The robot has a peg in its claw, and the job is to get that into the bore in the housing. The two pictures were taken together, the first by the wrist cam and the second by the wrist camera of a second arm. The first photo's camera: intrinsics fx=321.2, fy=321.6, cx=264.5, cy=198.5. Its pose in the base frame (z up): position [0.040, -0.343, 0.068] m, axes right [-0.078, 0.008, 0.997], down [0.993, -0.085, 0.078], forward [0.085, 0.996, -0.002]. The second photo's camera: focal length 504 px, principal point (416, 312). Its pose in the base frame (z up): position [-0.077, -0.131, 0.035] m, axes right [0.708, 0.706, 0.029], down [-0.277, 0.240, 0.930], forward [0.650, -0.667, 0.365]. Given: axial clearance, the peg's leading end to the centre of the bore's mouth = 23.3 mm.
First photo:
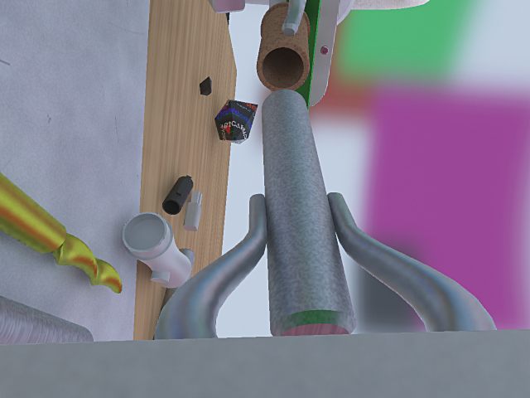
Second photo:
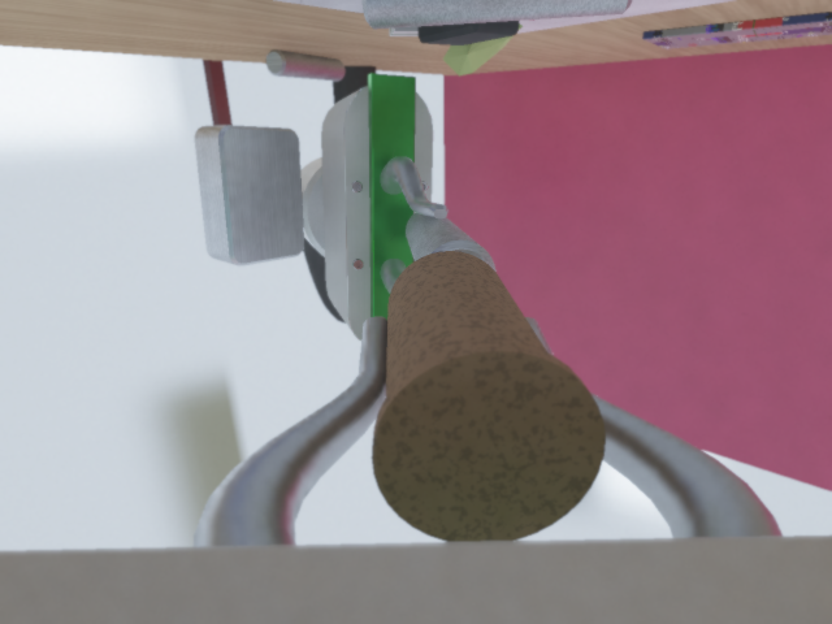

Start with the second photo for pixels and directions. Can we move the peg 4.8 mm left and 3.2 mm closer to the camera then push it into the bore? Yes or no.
No. Swing the peg's rear end 3 degrees right and 5 degrees closer to the camera, pivoting on its tip. Then make that move, and push it straight in.
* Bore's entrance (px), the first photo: (282, 68)
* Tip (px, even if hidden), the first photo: (283, 108)
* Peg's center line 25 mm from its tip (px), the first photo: (288, 144)
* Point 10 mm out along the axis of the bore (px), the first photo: (282, 79)
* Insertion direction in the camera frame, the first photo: [0.07, -0.73, 0.68]
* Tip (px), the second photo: (460, 278)
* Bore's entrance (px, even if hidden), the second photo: (447, 308)
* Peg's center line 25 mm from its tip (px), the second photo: (447, 260)
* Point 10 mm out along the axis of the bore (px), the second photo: (442, 291)
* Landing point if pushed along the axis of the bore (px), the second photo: (475, 314)
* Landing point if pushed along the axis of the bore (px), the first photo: (285, 80)
